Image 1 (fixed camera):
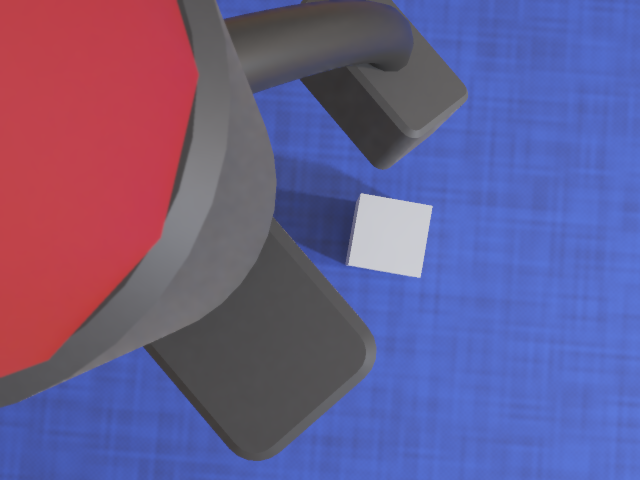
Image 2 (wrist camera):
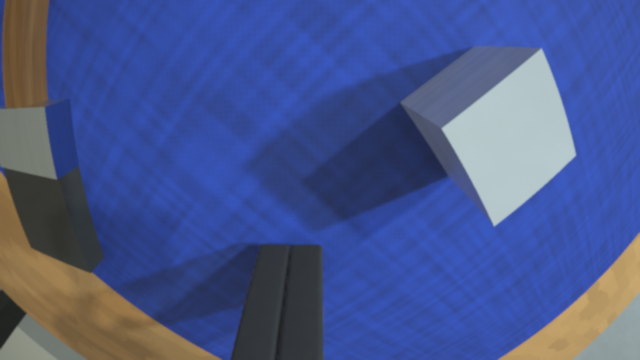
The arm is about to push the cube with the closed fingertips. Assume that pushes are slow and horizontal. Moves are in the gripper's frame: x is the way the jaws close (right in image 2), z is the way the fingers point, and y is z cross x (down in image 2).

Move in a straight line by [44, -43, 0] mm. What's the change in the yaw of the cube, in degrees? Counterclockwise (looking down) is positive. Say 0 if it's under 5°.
0
